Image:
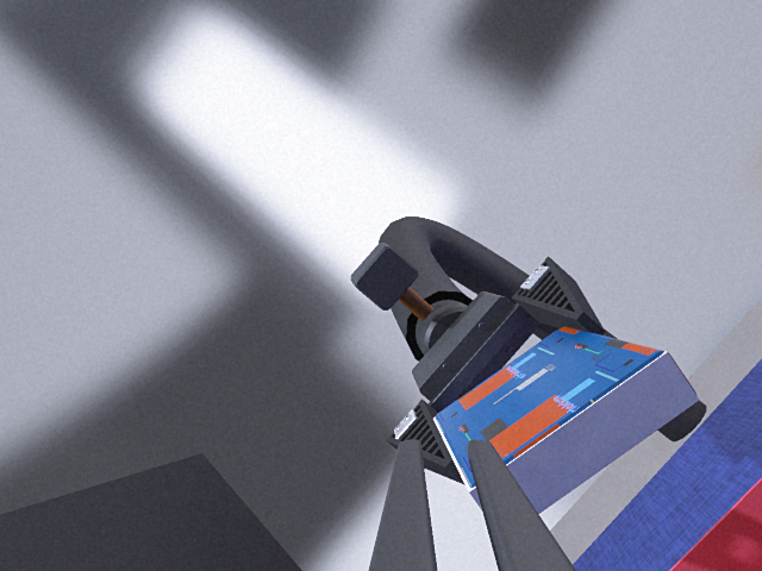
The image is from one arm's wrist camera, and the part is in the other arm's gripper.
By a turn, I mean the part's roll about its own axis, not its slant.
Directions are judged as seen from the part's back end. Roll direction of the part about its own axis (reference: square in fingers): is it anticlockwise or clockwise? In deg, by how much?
anticlockwise, 14°
